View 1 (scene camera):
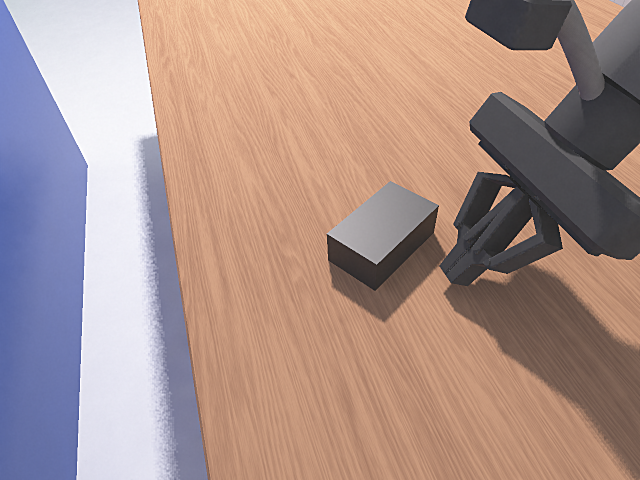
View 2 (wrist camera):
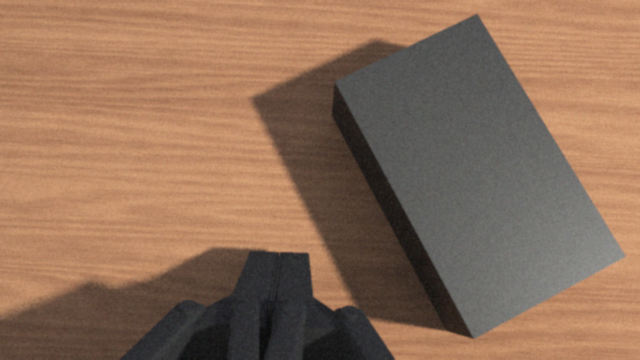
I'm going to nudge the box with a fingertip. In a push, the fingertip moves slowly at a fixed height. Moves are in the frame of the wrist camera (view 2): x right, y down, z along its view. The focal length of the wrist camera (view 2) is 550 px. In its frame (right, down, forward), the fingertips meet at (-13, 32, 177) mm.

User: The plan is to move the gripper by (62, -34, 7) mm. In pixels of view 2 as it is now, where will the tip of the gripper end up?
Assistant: (465, 175)

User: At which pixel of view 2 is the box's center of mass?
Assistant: (461, 177)

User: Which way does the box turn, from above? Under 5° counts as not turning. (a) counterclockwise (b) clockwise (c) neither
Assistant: c
